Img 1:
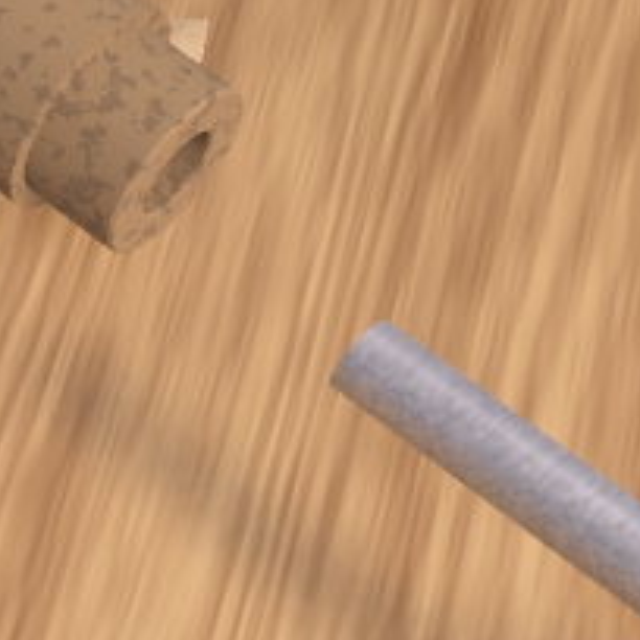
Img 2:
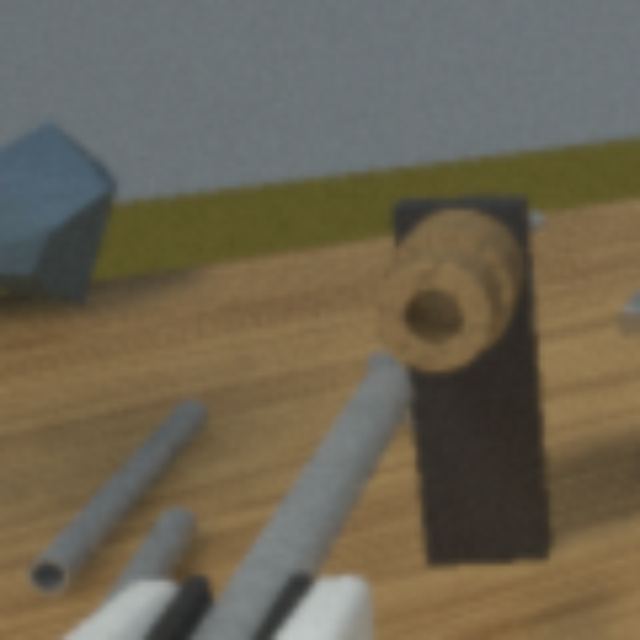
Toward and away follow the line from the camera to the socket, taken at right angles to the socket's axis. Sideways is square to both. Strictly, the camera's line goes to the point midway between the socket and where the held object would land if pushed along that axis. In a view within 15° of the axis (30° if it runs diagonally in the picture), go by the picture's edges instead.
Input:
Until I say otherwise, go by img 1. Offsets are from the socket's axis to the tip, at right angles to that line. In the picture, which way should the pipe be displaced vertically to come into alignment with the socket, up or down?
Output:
Up
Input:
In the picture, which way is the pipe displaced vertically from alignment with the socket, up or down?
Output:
Down
